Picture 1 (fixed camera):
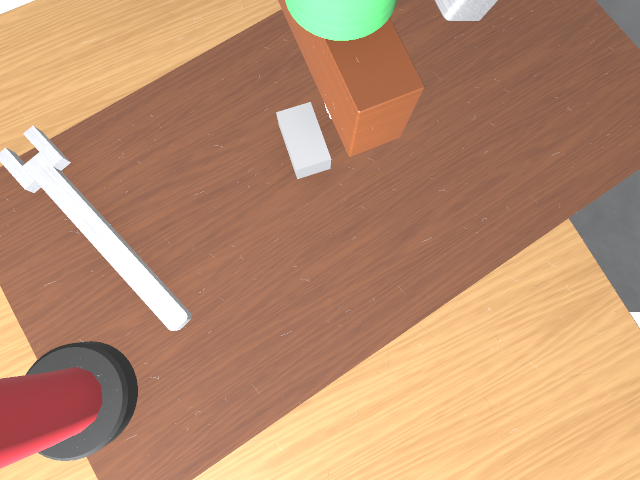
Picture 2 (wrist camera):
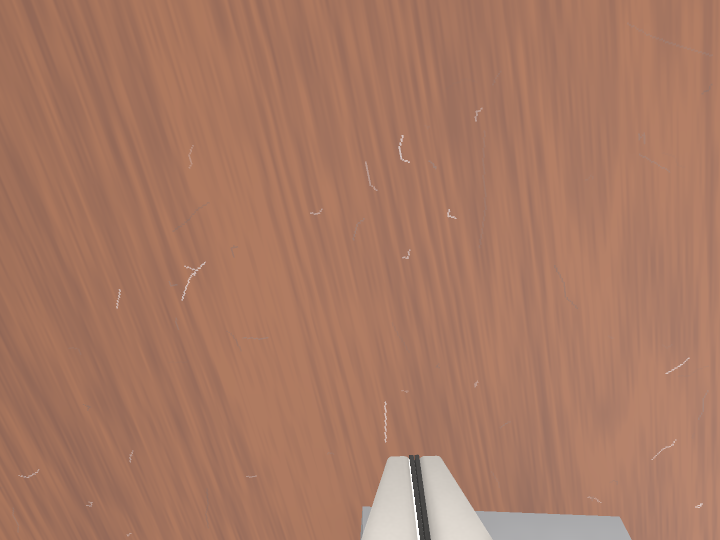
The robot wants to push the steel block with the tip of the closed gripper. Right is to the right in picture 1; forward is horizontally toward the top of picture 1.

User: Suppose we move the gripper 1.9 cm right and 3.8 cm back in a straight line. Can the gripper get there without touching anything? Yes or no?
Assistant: Yes
